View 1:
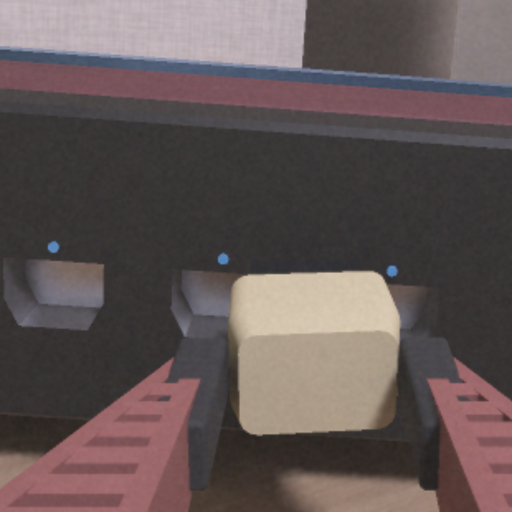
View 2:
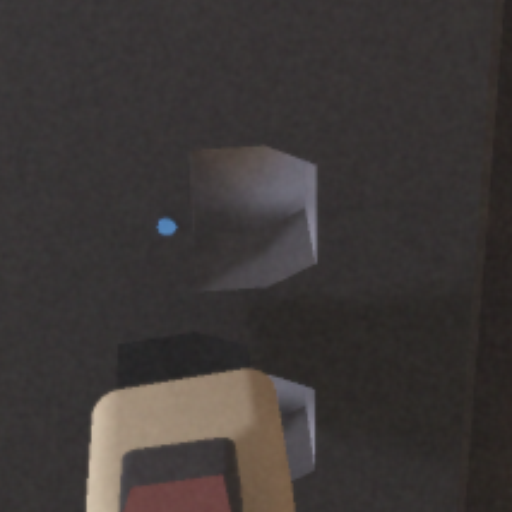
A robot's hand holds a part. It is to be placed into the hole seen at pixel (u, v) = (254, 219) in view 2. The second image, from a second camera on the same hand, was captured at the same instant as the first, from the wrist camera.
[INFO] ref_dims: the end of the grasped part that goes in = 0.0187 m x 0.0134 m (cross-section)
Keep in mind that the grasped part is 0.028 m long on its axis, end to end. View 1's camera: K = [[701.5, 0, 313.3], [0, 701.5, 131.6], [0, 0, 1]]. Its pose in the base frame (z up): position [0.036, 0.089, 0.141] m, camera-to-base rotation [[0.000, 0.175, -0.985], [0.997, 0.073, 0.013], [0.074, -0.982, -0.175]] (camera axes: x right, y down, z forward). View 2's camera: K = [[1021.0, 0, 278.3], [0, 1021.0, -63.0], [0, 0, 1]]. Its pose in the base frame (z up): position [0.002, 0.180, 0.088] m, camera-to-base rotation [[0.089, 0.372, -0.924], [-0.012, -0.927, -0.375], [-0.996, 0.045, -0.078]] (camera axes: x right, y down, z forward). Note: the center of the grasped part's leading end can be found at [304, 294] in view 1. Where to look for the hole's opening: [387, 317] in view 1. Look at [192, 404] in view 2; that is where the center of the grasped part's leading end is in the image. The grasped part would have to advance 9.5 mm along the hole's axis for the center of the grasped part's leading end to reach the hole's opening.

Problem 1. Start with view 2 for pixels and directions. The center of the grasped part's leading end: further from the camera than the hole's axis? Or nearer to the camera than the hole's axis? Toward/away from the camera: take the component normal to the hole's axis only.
further
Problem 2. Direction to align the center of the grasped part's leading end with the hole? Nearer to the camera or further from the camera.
nearer
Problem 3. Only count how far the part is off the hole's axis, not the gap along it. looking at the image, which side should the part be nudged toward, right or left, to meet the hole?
right
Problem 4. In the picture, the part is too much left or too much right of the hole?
Too much left
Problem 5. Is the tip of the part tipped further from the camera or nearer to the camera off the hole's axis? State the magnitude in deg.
5 degrees further
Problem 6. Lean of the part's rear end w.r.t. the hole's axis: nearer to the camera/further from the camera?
nearer
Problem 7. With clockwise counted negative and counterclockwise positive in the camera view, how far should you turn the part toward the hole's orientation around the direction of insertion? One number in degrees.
-4°
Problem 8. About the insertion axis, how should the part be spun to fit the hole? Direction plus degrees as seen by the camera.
CW 4°
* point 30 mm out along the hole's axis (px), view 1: [407, 404]
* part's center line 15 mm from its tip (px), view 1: [311, 335]
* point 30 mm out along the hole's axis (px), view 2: [278, 442]
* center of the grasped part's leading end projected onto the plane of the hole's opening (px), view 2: [191, 339]
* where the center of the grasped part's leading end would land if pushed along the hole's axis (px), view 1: [305, 274]
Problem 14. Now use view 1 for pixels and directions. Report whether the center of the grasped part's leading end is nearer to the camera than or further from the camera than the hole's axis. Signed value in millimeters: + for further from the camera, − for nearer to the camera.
-11
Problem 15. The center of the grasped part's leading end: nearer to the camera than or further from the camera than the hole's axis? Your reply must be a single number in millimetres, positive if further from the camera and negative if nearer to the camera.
-11
